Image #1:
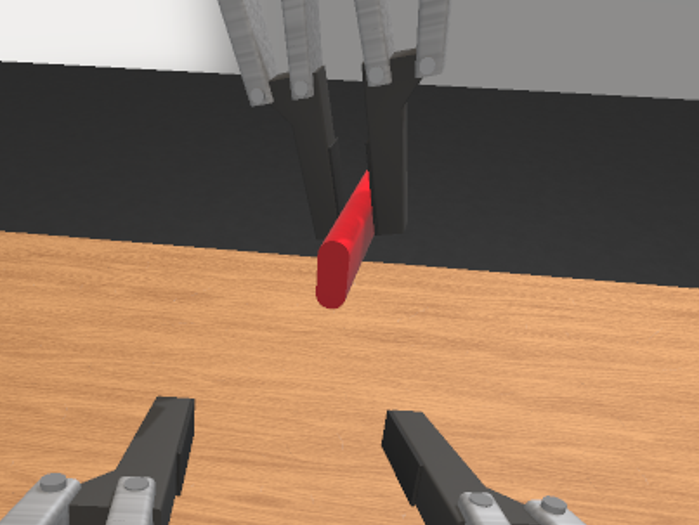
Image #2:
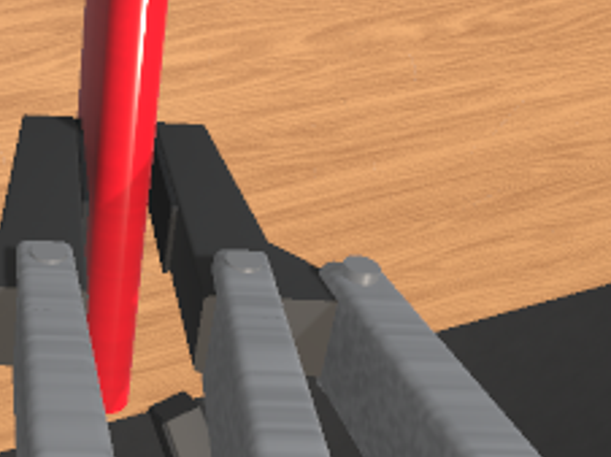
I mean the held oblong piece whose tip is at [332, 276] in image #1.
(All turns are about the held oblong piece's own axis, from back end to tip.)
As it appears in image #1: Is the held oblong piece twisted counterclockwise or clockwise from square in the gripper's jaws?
Clockwise

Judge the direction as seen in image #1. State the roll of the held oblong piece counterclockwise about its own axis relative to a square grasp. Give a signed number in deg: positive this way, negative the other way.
-12

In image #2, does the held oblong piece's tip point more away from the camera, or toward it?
Away

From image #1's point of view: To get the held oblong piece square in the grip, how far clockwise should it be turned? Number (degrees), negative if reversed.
-12
